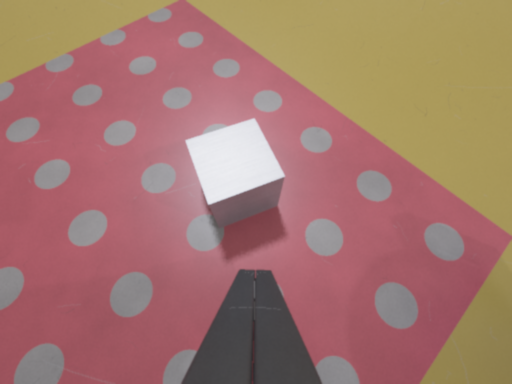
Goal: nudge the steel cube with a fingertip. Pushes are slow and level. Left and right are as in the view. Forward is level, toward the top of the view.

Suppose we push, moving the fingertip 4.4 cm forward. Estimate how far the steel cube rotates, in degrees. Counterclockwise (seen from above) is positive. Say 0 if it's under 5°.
7

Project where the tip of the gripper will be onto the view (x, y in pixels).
[254, 197]

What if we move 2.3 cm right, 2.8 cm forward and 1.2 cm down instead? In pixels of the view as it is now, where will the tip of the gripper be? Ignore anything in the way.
[296, 232]

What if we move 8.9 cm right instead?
[443, 283]

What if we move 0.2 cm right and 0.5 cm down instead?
[258, 284]
